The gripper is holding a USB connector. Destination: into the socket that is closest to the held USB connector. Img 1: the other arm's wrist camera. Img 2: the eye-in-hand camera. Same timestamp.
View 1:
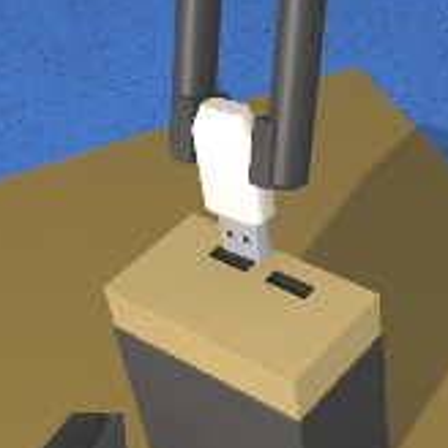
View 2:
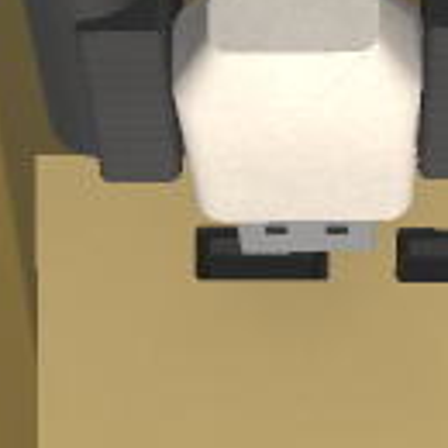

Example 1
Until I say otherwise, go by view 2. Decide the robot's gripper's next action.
Tilt the USB connector's top 5.3 degrees right and 5.9 degrees toward the bottom of the picture, pivoting on its leading end. Move the USB connector 4.0 mm left and 1.6 mm toward the bottom of the picture. Then push it straight in.
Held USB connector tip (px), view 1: (247, 252)
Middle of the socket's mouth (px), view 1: (232, 258)
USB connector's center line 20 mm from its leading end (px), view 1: (236, 181)
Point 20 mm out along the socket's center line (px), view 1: (221, 195)
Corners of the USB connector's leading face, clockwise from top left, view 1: (223, 249), (235, 241), (271, 254), (259, 263)
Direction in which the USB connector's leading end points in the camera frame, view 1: [0.08, 0.77, 0.63]
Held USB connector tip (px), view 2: (308, 228)
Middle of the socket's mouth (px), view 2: (262, 253)
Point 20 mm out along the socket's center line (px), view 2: (273, 190)
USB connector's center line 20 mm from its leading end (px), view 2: (302, 134)
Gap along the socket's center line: 2.6 mm
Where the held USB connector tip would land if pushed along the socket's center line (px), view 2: (306, 236)
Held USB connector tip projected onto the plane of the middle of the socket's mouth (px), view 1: (248, 260)
